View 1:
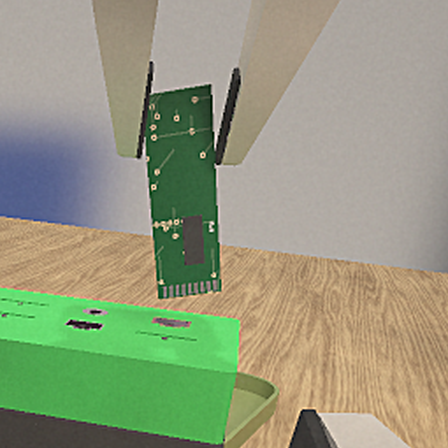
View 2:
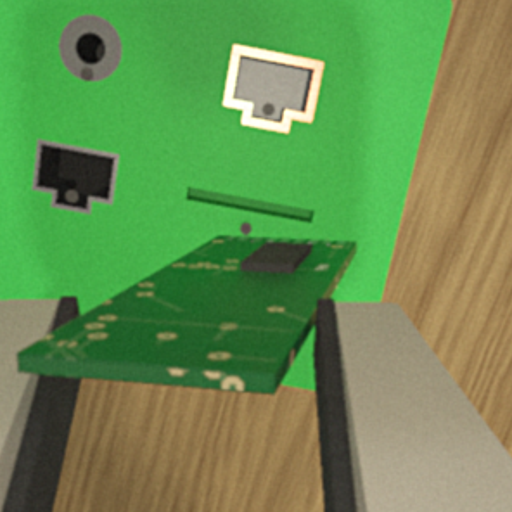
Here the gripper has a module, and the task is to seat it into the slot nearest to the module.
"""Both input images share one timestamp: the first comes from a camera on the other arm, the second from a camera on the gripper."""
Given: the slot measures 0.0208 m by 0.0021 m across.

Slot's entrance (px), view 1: (165,335)
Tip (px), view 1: (189,295)
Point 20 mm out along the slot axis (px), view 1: (174,277)
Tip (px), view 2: (286,243)
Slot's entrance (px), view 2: (250,205)
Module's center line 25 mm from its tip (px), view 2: (248,277)
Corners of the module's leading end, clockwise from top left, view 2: (218,234), (357,240), (356,252), (218,245)
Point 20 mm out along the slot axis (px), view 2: (249,224)
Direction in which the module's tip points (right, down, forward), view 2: [0.23, -0.27, 0.93]
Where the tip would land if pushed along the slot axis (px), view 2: (282,226)
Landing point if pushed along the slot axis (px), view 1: (182,340)
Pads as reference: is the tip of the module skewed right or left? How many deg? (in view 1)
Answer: 13° right
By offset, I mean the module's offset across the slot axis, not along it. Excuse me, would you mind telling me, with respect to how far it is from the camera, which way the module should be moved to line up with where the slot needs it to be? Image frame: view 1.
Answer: Farther from the camera
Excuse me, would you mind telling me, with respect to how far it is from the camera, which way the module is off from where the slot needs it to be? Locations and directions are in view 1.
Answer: Too near the camera
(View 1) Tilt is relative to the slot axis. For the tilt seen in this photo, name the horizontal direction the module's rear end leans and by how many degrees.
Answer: Left, 13°
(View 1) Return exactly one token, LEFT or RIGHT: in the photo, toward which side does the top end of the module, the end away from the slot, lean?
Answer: LEFT
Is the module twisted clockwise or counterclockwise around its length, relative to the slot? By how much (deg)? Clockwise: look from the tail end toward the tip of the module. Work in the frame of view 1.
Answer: 10° counterclockwise
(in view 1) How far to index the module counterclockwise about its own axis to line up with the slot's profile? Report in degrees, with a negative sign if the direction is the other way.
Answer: -10
